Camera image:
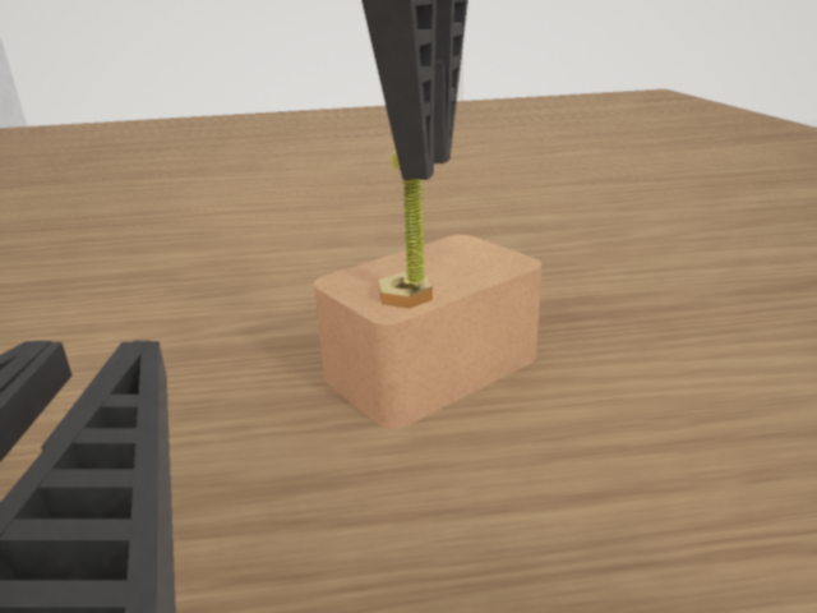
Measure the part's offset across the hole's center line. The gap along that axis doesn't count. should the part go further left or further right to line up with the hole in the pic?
further left
